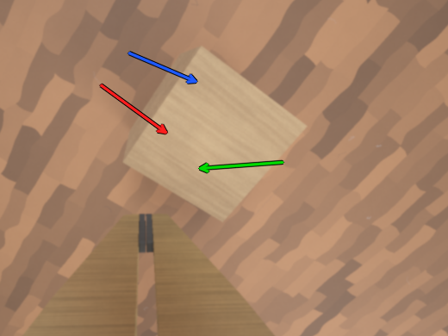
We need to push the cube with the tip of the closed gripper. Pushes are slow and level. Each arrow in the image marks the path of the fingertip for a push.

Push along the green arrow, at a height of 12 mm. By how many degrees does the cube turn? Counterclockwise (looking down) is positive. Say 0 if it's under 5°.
-37
